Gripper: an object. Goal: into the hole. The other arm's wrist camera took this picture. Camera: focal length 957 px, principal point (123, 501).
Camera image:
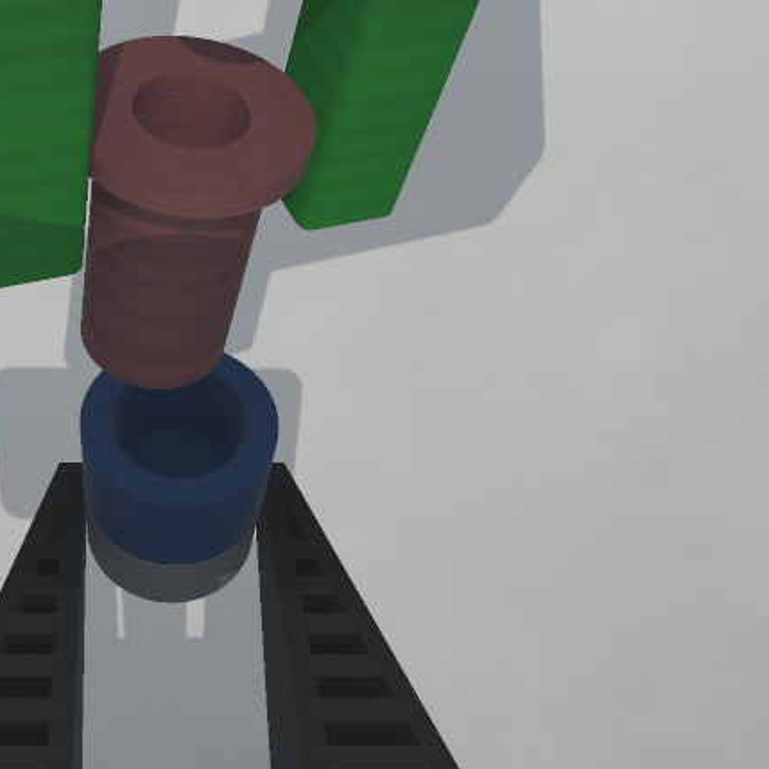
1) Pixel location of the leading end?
(153, 331)
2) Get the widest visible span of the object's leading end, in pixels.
146
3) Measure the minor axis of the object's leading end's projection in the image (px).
108
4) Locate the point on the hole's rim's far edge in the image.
(182, 366)
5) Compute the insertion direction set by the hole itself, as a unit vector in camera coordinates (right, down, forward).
[0.00, 0.50, 0.87]
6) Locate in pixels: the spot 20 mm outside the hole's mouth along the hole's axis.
(190, 290)
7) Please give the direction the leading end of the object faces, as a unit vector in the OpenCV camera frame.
[-0.09, 0.53, 0.84]
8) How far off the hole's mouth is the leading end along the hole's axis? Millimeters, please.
13 mm
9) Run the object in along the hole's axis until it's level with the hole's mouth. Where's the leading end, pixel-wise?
(150, 410)
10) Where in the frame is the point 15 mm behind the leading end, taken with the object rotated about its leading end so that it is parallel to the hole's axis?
(158, 211)
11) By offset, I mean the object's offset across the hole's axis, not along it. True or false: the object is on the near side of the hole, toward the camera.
False
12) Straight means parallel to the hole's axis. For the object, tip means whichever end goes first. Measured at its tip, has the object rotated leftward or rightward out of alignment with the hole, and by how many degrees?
Leftward, 5.1°
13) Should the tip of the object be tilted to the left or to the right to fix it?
The tip should be tilted to the right.
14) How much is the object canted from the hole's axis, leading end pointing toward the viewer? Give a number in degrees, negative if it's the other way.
2.7
